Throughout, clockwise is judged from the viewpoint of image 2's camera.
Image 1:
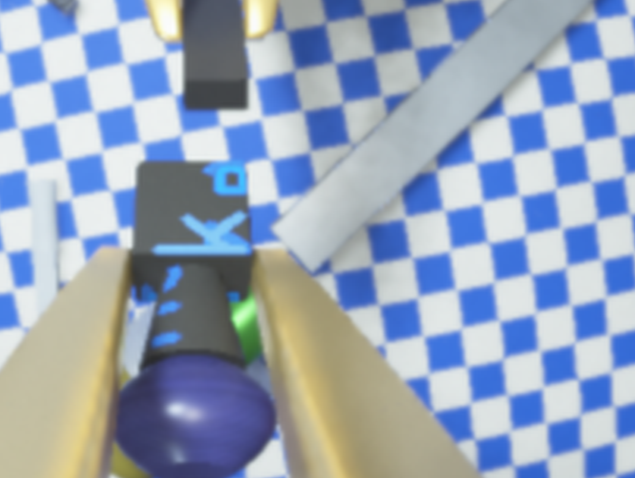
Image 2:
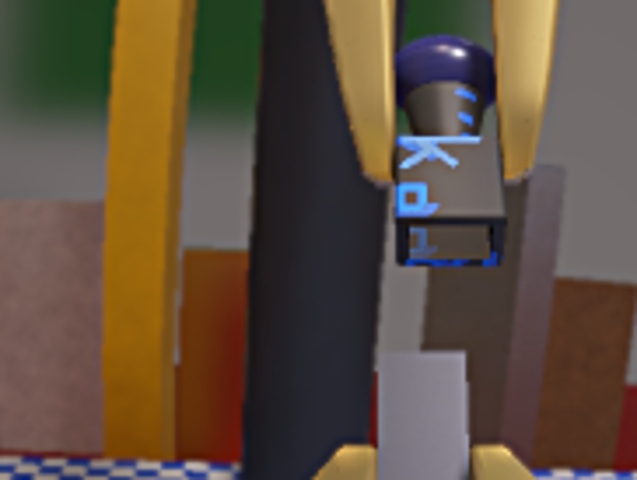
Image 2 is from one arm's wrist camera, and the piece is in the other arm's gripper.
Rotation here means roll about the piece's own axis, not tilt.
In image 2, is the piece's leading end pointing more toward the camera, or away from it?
Toward

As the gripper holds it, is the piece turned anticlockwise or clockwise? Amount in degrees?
1.2° clockwise
